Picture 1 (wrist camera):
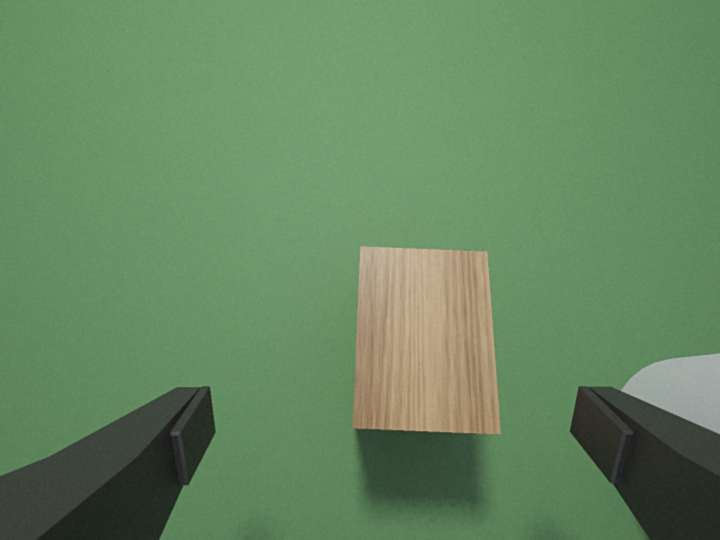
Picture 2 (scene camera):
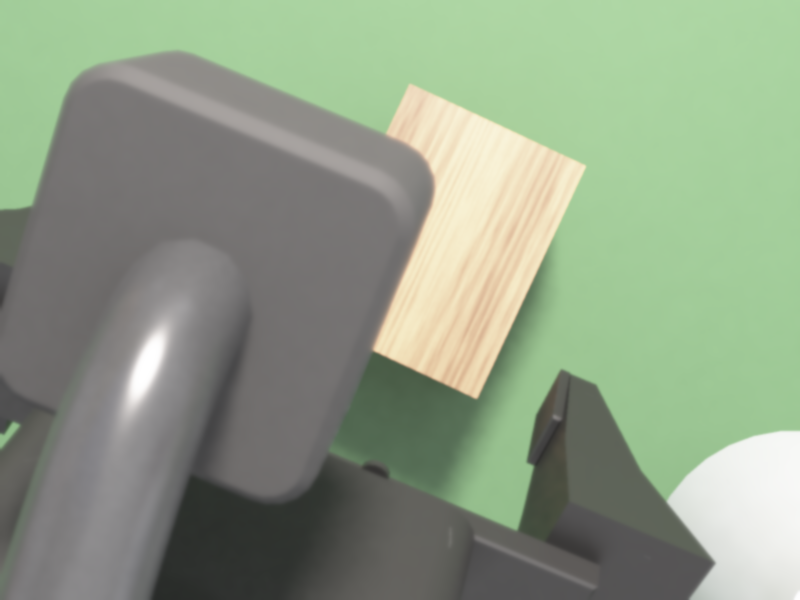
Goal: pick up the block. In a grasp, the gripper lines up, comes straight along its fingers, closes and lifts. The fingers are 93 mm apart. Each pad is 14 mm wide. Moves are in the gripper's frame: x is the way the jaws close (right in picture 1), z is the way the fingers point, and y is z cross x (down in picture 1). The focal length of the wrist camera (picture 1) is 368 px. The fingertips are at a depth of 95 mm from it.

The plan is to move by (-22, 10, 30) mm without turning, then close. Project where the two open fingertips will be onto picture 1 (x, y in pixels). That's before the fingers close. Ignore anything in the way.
(185, 376) and (455, 376)

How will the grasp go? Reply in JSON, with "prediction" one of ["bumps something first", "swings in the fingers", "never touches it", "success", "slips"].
{"prediction": "bumps something first"}
